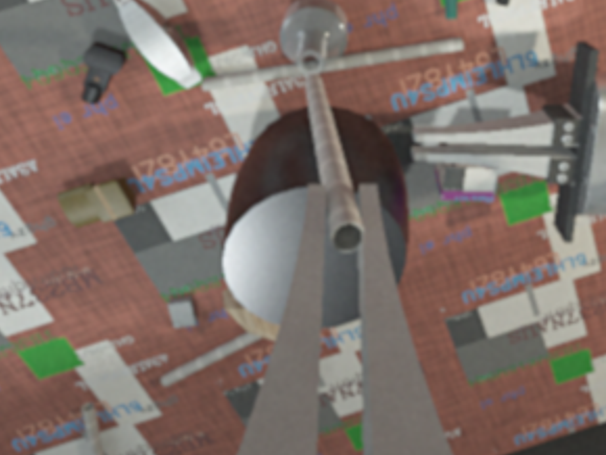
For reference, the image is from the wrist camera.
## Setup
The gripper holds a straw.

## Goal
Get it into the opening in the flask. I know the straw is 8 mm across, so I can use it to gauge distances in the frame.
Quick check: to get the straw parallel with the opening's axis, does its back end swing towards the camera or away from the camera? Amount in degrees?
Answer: away, 12°
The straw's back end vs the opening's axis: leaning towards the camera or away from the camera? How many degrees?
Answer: towards, 12°
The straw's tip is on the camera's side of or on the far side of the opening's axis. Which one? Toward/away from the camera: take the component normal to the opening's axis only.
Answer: camera's side
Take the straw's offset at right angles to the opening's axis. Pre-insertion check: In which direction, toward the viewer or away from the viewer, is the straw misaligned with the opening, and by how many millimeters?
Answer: Toward the viewer, 3.2 mm
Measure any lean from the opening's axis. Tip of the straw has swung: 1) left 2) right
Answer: 1
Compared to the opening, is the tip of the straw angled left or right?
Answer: Left.
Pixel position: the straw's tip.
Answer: [313, 81]
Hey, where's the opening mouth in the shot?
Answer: [310, 63]
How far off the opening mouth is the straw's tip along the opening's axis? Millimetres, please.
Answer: Unclear from this far: roughly 19 to 55 mm. A closer look would settle it.
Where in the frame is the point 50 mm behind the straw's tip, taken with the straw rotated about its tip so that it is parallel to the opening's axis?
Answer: [307, 132]
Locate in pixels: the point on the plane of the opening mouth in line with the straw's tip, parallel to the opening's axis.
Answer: [315, 58]
